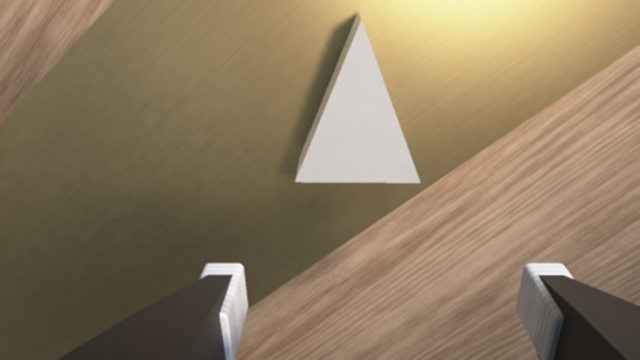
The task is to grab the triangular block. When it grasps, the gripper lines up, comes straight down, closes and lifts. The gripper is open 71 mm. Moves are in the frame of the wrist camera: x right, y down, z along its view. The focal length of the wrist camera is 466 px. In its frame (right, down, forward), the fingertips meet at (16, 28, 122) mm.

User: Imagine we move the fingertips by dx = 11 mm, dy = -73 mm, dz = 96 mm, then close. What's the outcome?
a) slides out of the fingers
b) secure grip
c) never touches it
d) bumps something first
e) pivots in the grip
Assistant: c

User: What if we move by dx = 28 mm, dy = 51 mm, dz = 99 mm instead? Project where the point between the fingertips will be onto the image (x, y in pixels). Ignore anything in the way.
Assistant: (412, 347)
